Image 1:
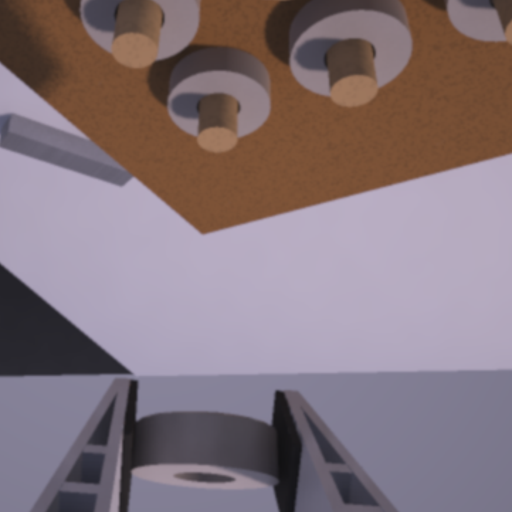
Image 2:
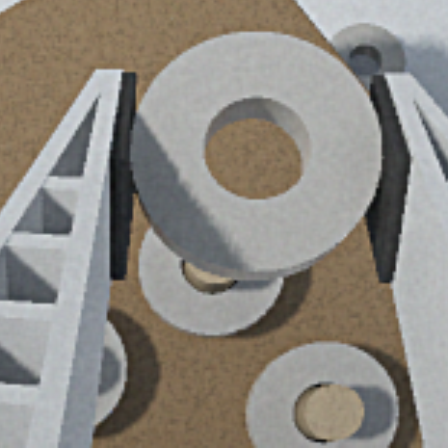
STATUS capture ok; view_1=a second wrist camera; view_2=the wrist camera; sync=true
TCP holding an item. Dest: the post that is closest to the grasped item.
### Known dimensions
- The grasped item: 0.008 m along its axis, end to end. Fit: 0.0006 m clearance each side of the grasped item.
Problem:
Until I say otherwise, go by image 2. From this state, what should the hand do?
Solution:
It's lined up and straight, so guide it straight on.
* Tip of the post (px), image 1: [217, 140]
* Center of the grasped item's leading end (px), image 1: [205, 428]
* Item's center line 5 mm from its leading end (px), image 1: [204, 460]
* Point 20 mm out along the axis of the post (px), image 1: [214, 216]
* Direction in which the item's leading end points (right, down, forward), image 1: [0.07, -0.84, 0.54]
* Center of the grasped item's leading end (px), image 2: [252, 166]
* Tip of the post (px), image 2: [215, 255]
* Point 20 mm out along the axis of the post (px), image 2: [223, 235]
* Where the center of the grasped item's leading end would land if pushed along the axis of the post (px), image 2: [216, 254]
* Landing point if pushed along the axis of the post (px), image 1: [216, 140]
